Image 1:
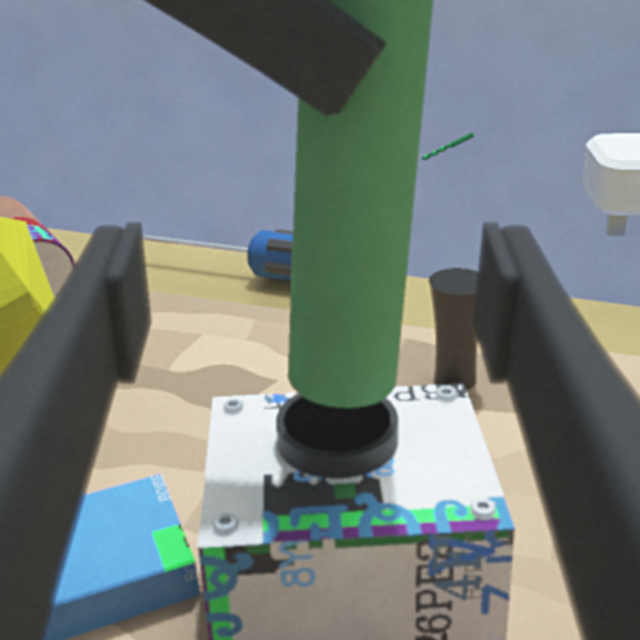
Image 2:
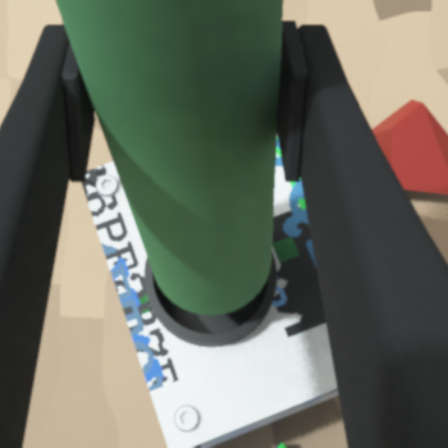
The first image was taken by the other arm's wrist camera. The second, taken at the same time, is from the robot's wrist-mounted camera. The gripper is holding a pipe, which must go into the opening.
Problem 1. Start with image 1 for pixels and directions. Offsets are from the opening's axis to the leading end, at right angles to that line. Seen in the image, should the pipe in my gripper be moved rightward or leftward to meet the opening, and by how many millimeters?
Leftward, 1.4 mm
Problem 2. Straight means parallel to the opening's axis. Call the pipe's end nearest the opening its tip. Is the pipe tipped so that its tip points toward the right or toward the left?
Its tip points toward the left.
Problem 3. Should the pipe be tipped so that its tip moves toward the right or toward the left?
Its tip should move toward the right.
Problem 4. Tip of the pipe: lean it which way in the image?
Right
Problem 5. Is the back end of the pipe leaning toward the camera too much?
No
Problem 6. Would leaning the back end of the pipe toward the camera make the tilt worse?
No
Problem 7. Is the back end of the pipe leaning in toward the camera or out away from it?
away
